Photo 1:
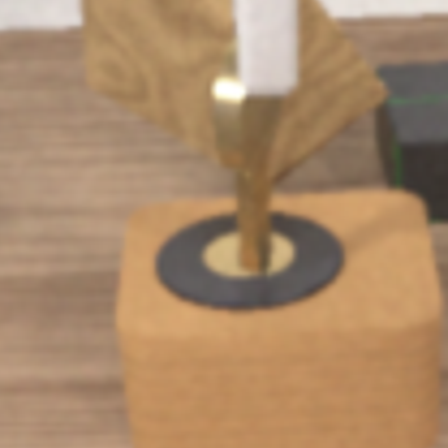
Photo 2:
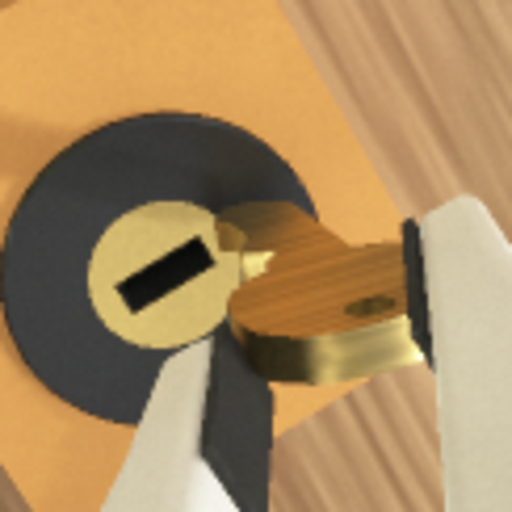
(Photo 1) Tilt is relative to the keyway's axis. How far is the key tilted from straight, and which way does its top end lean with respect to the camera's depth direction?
10 degrees, top end toward the camera

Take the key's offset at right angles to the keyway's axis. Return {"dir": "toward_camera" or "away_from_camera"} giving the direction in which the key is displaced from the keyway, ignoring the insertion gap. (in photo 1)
{"dir": "toward_camera"}

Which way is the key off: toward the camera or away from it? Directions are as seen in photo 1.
Toward the camera, 9 mm.

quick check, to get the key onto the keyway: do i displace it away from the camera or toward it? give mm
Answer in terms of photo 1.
away from the camera, 9 mm

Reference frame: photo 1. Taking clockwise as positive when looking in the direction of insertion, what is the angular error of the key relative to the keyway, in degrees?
20°

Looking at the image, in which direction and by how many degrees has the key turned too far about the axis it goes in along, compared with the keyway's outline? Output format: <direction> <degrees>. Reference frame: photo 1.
clockwise 20

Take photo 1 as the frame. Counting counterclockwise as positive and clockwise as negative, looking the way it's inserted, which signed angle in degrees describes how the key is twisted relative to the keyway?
-20°

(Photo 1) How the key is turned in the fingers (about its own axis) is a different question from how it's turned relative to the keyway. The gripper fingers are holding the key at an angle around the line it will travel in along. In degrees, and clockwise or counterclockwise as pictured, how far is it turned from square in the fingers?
23 degrees, clockwise

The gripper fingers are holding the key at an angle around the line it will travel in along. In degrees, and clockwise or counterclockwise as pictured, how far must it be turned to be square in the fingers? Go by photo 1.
23 degrees, counterclockwise

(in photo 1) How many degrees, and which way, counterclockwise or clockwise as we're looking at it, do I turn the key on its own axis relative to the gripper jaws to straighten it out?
23 degrees counterclockwise

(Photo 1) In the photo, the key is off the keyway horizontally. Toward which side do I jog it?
The left side

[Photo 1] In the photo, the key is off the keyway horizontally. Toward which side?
The right side
